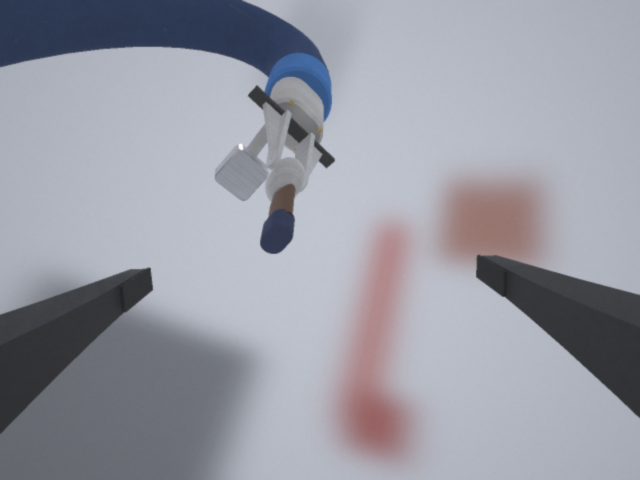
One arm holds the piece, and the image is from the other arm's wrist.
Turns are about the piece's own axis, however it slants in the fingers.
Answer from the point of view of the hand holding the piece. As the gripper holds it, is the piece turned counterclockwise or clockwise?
clockwise
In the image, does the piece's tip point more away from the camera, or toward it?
toward
